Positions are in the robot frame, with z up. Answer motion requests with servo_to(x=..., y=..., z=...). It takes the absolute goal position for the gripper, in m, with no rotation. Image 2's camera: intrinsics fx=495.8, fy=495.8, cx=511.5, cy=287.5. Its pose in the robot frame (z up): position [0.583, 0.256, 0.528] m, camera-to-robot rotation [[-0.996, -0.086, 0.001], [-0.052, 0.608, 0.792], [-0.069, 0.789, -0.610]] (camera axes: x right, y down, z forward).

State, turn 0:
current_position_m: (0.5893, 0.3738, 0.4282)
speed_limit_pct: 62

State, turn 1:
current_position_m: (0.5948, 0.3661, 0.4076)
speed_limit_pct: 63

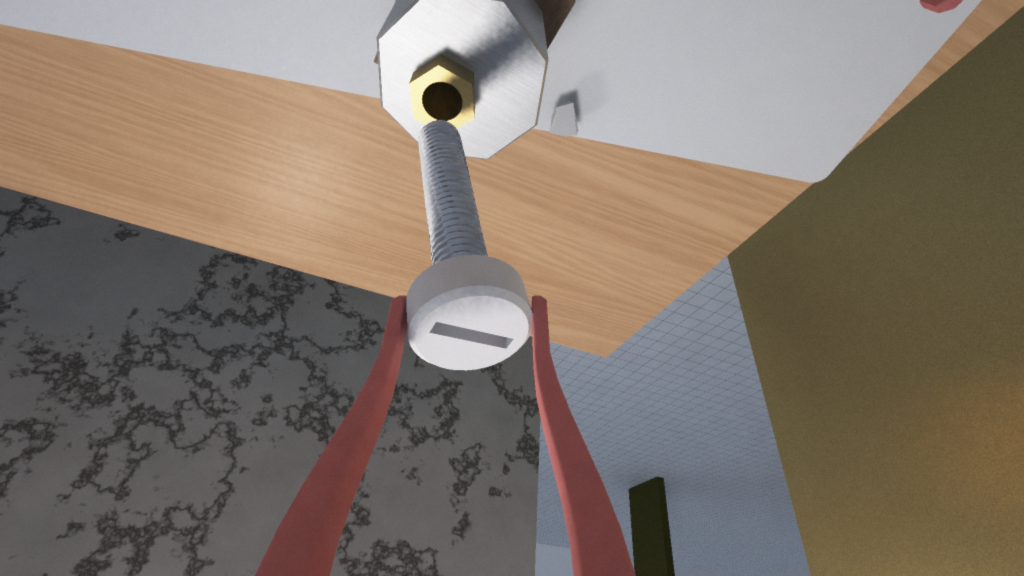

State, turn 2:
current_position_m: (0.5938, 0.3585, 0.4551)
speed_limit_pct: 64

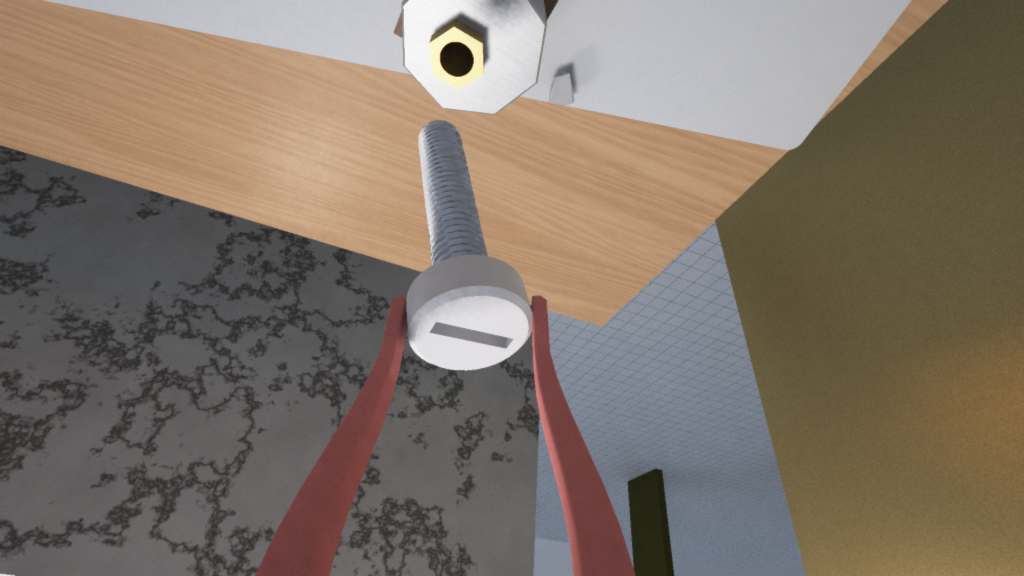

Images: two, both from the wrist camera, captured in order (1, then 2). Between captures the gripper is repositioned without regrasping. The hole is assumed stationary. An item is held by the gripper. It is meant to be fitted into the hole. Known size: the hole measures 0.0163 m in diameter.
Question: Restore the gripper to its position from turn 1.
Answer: servo_to(x=0.5948, y=0.3661, z=0.4076)
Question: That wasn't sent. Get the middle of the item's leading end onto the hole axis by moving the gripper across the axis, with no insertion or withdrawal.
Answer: servo_to(x=0.5929, y=0.3563, z=0.4548)
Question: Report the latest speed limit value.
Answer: 64%
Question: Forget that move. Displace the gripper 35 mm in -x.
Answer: servo_to(x=0.5588, y=0.3585, z=0.4551)
